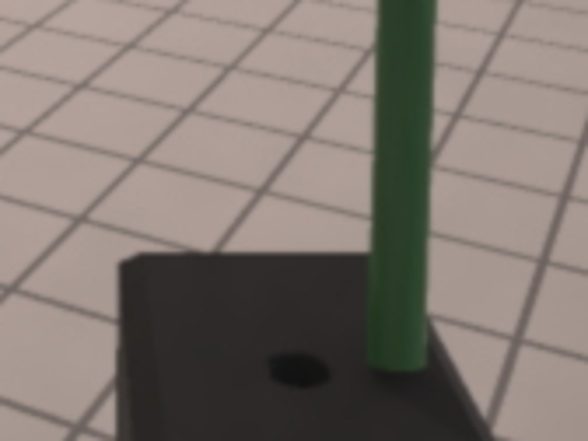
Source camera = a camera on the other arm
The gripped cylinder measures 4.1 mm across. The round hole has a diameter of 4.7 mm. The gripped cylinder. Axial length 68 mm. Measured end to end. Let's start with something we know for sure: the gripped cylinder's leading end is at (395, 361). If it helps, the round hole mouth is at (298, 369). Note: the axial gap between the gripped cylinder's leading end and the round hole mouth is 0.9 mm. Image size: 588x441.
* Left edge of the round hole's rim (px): (265, 365)
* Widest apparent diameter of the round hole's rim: 66 px
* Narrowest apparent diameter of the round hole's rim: 33 px
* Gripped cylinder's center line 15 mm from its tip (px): (402, 154)
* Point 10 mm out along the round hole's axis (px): (306, 243)
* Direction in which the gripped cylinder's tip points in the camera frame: [0.01, 0.99, 0.14]
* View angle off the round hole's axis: 59°
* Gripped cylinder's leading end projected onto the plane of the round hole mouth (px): (394, 372)

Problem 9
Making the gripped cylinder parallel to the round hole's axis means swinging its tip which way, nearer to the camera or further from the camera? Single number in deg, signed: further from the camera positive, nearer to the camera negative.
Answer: 11

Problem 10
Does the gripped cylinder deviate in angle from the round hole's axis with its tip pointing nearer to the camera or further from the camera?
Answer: Nearer

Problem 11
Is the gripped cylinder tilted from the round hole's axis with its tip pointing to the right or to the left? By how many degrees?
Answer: Right, 3°

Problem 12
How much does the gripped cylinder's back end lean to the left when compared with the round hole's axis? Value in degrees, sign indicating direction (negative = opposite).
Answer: 3
